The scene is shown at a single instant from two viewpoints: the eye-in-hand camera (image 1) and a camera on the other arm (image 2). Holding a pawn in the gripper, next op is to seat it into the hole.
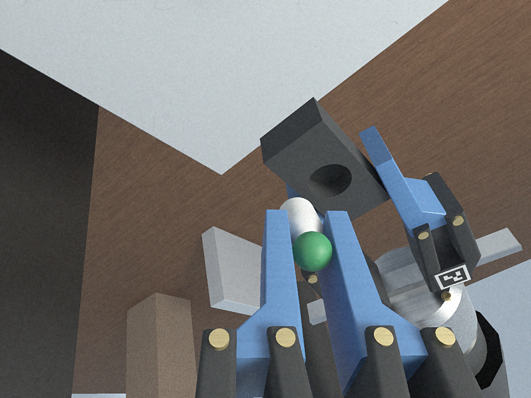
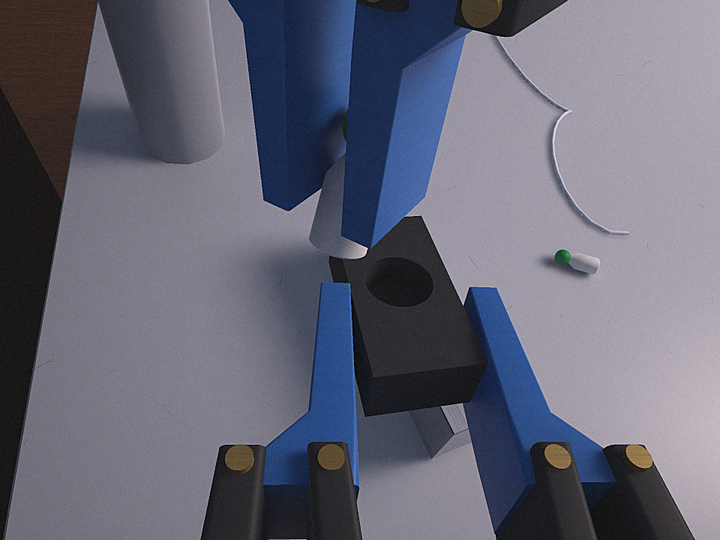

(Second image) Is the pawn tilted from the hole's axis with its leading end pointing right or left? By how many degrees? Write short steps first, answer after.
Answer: Leading end at (337, 246)
10 mm back along its center line: (348, 206)
If it were straight, that would be at (340, 212)
The difference has a component of 6.8 px right
At about 4.51 px/mm, that's 6.8 / 4.51 = 1.5 mm
Its tail end leans asin(1.5 / 10) = 9° that way, so its leading end points left
=> 9° left
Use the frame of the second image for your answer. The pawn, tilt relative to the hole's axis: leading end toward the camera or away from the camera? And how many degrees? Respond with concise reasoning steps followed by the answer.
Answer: If it were straight, the pawn would be seen about 48° from end-on
It's seen about 68° from end-on
Its tail end leans 68 - 48 = 20° away from the camera, so its leading end points toward the camera
=> 20° toward
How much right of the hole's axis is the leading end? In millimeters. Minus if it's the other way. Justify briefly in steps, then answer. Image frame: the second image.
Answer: Leading end at (337, 246), hole at (399, 280)
Gap along the axis ≈ 9.2 mm
Pushed straight in, it lands at (334, 274)
Its miss has a component of 64.4 px left
Scale that way ≈ 4.07 px/mm
Offset = 64.4 / 4.07 = 15.8 mm
=> -15.8
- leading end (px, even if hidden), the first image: (296, 213)
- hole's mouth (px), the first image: (329, 181)
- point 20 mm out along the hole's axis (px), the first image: (342, 219)
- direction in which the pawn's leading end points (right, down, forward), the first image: [-0.10, -0.37, 0.92]
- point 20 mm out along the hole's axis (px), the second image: (412, 217)
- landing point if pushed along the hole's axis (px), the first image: (292, 197)
